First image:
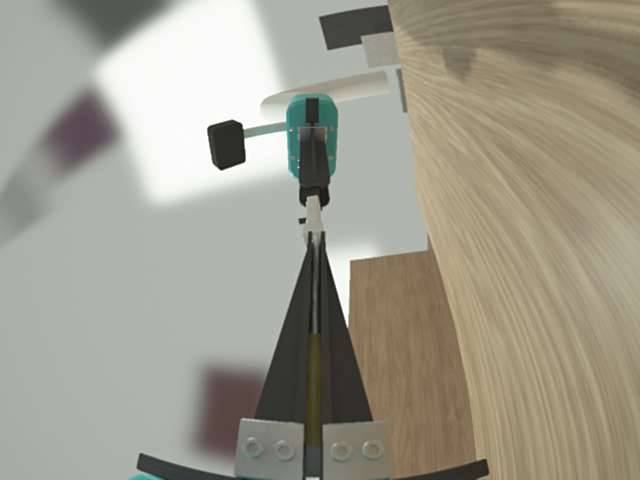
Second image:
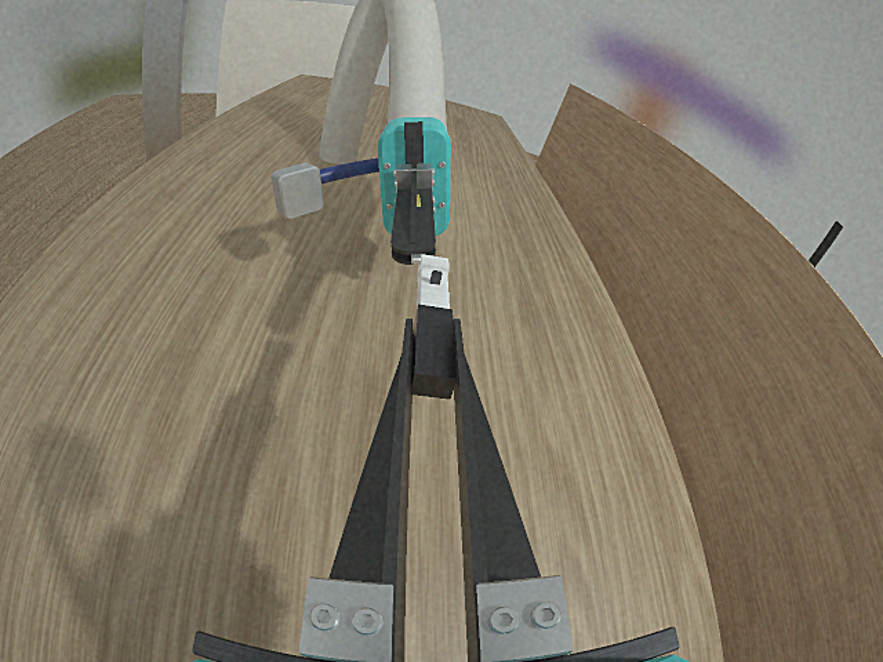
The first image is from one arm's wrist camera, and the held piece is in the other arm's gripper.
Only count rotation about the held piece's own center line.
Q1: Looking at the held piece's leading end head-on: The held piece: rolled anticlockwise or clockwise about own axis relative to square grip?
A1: anticlockwise
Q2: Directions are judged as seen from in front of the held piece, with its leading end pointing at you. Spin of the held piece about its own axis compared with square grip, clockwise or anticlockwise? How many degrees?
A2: 11° anticlockwise
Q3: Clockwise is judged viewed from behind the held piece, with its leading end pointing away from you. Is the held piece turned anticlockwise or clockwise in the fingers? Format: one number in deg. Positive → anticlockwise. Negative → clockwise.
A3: -11
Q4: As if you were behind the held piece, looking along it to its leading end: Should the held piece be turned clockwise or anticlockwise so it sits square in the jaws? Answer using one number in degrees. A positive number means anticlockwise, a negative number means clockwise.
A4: 11
